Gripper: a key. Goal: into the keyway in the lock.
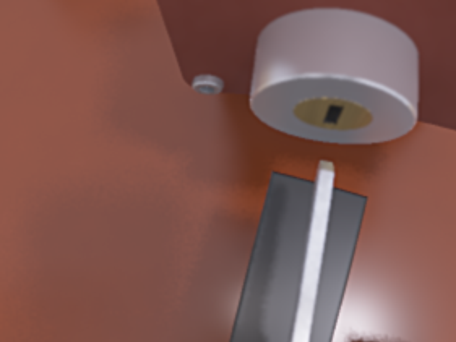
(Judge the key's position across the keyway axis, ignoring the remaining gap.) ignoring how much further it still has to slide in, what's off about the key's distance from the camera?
it's too close

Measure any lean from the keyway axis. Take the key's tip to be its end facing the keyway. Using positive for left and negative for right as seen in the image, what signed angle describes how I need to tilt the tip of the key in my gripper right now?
2.7°

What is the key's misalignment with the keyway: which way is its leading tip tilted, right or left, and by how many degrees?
Right, 2.7 degrees

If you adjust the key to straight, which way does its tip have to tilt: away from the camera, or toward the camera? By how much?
Toward the camera, 5.9 degrees
